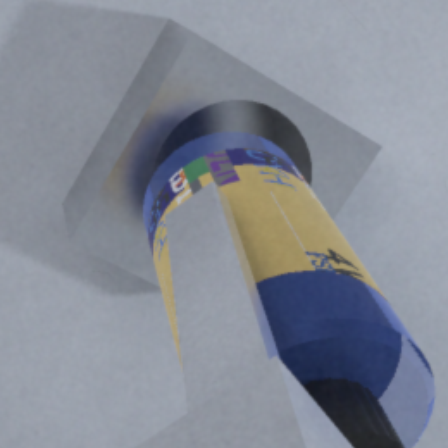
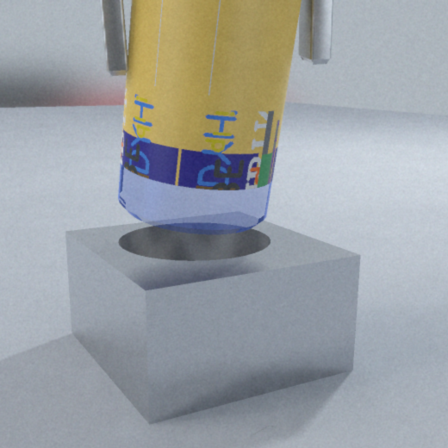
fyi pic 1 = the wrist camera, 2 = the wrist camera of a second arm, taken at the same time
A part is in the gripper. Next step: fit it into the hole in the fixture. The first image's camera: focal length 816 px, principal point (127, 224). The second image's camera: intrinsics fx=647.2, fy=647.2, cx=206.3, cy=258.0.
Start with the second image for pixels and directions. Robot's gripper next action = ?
Swing the part's rear end 6.7 deg left and 6.0 deg away from the camera, pivoting on its leading end. Shift the part 6 mm away from the camera. Then guide it straight in.
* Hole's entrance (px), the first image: (232, 181)
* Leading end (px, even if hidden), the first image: (221, 203)
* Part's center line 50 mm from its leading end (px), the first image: (274, 321)
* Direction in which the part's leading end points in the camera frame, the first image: [-0.11, -0.48, 0.87]
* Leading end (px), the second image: (192, 210)
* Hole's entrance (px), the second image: (194, 239)
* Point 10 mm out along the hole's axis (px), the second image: (194, 204)
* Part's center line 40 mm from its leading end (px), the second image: (210, 54)
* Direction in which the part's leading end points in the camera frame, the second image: [-0.12, 0.92, 0.37]
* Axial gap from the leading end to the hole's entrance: 9 mm
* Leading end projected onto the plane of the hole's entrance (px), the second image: (192, 244)
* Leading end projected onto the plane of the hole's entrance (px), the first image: (212, 191)
